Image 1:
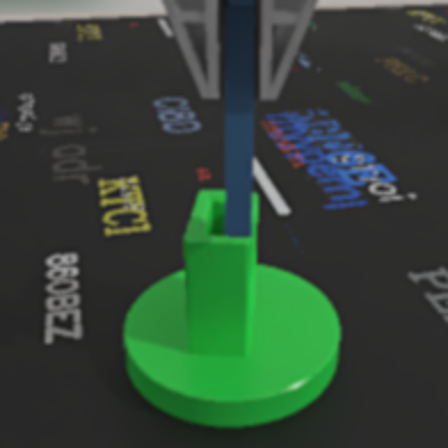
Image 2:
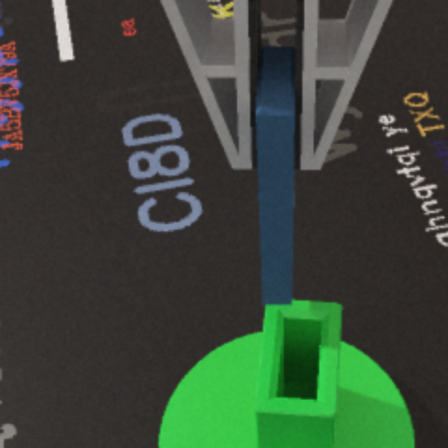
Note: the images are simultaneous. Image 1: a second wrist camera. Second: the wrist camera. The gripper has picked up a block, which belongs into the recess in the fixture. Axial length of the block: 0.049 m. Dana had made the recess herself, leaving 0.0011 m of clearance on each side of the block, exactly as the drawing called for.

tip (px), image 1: (239, 220)
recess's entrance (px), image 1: (222, 214)
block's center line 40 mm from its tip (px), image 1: (241, 42)
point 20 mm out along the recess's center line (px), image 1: (222, 139)
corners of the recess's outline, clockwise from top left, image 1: (211, 196), (241, 198), (234, 233), (202, 232)
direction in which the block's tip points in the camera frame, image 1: [-0.02, 0.90, 0.43]
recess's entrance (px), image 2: (300, 353)
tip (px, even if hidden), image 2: (278, 274)
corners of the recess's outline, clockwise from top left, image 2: (284, 313), (322, 316), (317, 396), (276, 393)
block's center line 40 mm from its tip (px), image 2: (277, 120)
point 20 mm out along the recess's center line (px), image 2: (302, 292)
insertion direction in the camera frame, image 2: [-0.02, 0.62, 0.78]
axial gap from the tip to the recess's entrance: 7 mm
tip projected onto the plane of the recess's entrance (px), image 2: (278, 293)
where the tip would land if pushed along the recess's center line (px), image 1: (239, 245)
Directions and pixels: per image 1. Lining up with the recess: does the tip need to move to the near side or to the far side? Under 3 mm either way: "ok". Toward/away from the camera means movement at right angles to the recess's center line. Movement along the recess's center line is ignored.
far side
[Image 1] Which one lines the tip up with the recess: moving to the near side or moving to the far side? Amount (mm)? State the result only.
far side, 14 mm
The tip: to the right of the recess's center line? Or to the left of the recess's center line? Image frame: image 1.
right
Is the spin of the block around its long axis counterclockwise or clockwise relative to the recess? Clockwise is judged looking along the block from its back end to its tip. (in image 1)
counterclockwise
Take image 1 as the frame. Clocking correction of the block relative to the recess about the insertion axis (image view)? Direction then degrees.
CW 4 deg
